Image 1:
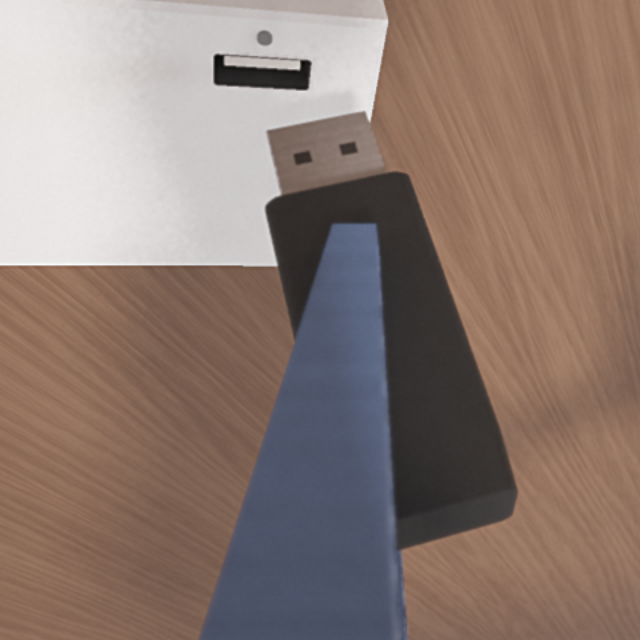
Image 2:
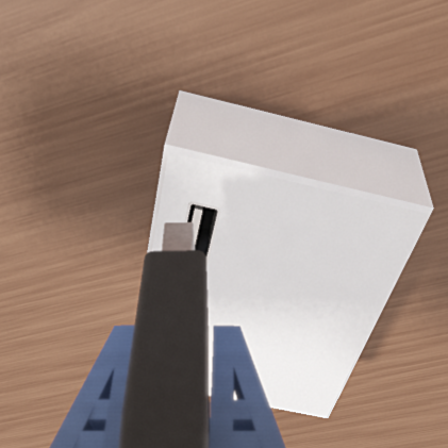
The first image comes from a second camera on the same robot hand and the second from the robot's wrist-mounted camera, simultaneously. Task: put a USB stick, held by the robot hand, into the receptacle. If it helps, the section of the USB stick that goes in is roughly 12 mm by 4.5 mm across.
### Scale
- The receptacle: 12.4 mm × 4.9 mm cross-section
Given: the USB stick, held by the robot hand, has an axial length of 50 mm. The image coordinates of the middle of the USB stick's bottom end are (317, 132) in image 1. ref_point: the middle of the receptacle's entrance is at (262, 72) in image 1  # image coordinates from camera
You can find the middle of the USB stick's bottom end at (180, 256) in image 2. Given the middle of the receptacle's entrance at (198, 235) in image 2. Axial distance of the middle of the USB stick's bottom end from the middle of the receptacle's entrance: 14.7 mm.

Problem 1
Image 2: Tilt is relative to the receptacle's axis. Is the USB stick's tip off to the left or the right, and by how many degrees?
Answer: The left, 4°
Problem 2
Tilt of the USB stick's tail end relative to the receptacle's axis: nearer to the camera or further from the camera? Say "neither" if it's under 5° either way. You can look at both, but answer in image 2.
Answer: nearer
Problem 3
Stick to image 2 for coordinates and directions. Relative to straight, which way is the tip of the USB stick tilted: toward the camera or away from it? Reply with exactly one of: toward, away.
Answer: away
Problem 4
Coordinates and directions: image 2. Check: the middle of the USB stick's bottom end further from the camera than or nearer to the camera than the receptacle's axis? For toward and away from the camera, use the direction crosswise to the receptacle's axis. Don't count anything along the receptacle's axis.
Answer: nearer
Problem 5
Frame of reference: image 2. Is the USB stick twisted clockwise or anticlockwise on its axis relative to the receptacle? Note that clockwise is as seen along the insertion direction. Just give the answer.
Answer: anticlockwise
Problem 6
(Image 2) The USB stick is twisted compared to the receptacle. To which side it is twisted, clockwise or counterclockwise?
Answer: Counterclockwise
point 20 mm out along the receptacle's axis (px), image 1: (272, 177)
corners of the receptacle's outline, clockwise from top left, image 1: (213, 53), (312, 59), (308, 90), (213, 85)
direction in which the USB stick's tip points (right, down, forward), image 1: [-0.28, -0.81, 0.52]
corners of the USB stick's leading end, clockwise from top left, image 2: (164, 221), (193, 221), (196, 288), (168, 288)
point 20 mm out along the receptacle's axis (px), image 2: (186, 306)
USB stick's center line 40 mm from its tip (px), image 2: (169, 435)
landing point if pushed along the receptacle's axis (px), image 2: (190, 206)
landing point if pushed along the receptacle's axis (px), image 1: (307, 59)
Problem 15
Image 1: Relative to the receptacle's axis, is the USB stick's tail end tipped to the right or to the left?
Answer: right
